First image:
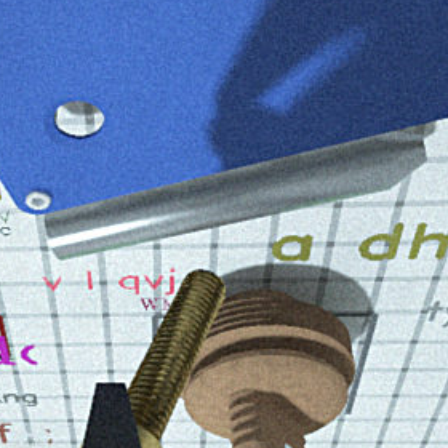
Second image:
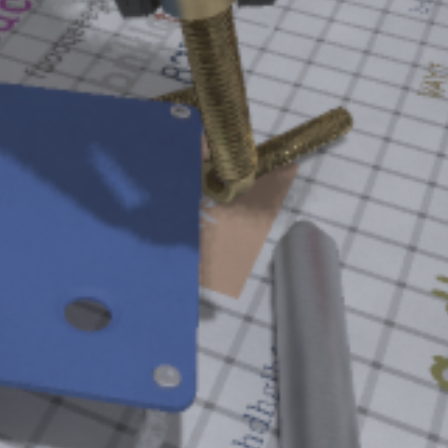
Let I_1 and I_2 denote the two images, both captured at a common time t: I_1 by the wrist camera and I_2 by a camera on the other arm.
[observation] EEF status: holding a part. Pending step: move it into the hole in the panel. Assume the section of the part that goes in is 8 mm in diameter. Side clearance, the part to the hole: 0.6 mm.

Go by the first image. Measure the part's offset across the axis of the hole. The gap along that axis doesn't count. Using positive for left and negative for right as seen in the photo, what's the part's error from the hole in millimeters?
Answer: -22.5 mm
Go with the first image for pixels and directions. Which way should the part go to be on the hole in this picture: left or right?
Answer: left
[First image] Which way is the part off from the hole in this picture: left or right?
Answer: right
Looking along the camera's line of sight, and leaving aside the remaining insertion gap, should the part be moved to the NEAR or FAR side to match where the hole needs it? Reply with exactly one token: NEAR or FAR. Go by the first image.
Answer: NEAR
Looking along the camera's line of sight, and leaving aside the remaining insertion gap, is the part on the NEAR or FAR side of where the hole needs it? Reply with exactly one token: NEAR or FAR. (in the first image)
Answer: FAR
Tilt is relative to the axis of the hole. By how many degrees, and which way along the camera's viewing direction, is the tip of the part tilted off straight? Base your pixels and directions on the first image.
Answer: 15° away from the camera
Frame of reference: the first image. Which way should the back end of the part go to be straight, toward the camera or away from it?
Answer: Away from the camera, by 15°.
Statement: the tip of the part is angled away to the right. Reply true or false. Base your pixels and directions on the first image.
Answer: true
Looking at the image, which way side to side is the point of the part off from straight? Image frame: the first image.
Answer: Right
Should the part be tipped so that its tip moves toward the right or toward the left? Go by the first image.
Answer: Its tip should move toward the left.
